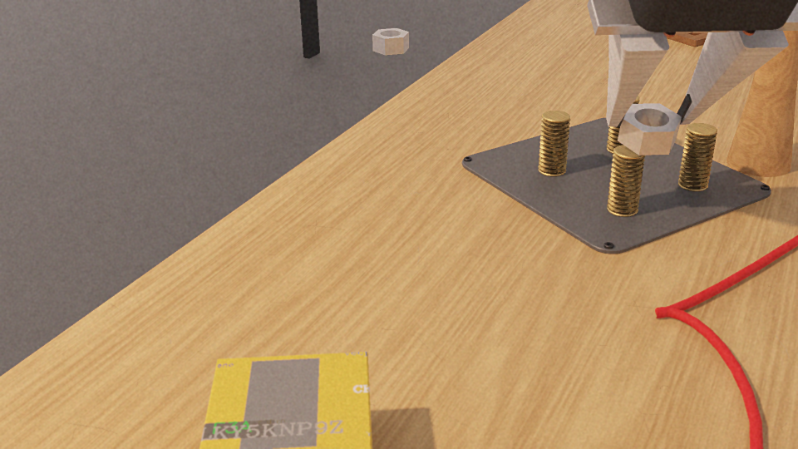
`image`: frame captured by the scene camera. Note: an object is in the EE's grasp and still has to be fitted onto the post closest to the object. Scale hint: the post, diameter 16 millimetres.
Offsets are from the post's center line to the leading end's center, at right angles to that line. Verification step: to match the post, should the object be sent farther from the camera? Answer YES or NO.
NO
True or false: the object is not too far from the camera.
False
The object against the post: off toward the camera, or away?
away
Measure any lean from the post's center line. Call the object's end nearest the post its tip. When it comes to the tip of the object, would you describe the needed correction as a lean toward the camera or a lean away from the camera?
Toward
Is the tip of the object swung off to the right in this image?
No.
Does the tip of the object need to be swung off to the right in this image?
Yes.
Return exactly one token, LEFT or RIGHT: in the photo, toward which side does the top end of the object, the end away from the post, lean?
RIGHT
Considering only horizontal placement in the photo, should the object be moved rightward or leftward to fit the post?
It should be moved leftward.
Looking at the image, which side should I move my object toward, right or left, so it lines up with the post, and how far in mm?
Left, 7.6 mm
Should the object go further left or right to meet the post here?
left
